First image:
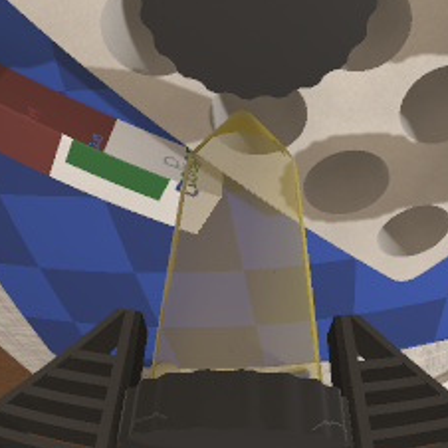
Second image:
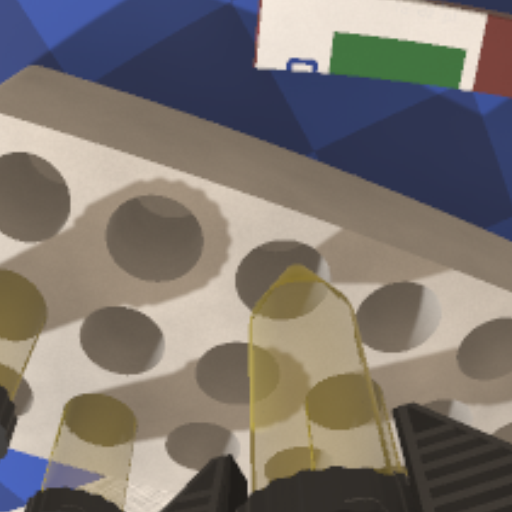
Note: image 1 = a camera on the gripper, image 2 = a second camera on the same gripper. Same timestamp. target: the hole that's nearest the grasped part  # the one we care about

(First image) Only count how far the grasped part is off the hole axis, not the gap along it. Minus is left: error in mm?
-4 mm

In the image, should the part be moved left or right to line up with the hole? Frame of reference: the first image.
Right

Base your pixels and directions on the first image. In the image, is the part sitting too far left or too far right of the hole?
Left
